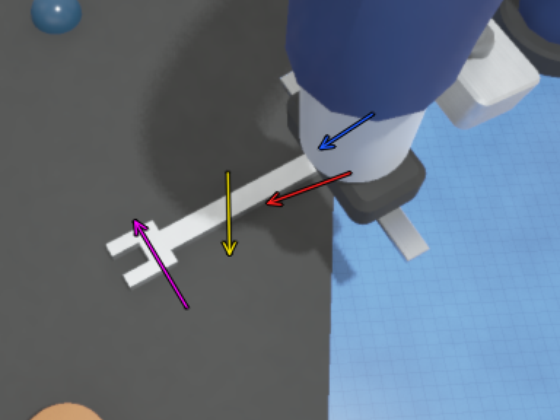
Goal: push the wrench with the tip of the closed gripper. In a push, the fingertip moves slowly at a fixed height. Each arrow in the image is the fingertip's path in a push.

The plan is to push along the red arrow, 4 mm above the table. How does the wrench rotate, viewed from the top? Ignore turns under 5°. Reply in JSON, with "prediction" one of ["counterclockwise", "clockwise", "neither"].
{"prediction": "neither"}
